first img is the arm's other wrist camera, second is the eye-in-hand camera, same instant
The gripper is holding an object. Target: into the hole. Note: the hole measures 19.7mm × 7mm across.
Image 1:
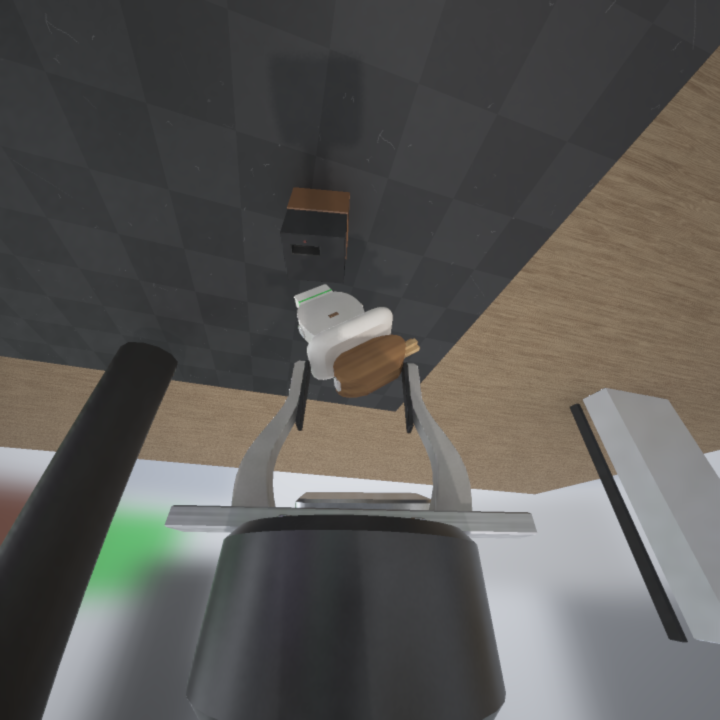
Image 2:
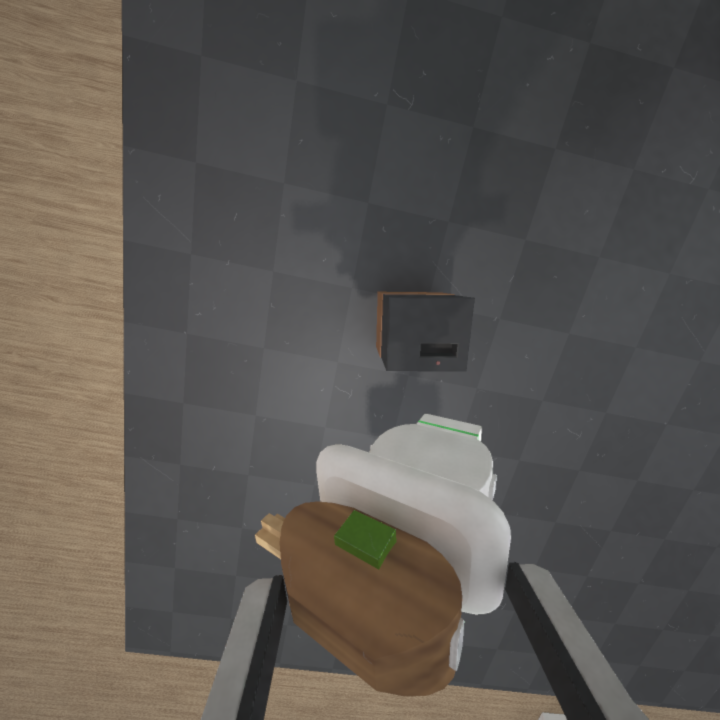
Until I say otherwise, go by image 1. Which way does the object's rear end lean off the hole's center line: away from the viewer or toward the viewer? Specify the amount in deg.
14° toward
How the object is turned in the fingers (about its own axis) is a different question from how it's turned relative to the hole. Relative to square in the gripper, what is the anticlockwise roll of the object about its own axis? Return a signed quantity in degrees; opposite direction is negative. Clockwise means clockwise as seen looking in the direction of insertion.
1
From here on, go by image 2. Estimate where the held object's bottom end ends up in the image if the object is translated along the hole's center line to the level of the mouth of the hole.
(415, 374)
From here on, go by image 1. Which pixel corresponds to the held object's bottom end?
(310, 294)
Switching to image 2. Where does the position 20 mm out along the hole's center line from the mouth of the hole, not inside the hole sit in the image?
(451, 360)
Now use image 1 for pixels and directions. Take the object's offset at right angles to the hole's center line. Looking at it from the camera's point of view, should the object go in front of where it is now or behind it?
behind
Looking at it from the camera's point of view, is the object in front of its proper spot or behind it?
front
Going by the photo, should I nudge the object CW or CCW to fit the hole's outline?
Nudge it 3° CW.
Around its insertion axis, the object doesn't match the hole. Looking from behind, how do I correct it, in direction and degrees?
Clockwise by 3°
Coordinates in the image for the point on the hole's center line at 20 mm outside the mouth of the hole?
(301, 268)
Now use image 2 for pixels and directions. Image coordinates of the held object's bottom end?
(451, 427)
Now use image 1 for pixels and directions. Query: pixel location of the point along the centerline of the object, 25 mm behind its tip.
(333, 321)
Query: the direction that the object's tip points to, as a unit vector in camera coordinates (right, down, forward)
[-0.54, -0.66, 0.52]
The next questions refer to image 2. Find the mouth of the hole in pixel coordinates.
(438, 350)
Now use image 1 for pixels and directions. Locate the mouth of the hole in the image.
(305, 250)
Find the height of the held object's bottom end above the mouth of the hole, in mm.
58.9
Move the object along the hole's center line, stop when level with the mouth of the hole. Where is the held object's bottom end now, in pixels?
(321, 233)
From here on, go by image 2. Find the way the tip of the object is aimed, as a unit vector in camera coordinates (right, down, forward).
[0.53, -0.30, 0.79]
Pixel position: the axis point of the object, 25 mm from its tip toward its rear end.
(426, 471)
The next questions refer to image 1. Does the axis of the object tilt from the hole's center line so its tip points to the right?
no
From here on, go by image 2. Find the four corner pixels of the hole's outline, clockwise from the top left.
(421, 343), (458, 344), (456, 356), (420, 356)
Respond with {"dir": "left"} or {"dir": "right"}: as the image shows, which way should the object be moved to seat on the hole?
{"dir": "right"}
